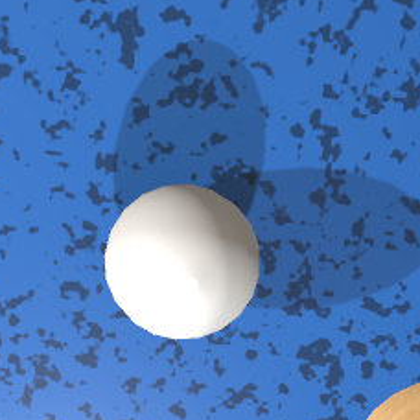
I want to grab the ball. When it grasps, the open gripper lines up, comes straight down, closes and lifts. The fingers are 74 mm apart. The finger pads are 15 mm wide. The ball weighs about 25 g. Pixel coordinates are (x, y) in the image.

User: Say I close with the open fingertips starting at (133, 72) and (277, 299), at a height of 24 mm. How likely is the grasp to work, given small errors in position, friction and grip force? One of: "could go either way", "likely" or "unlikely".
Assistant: could go either way
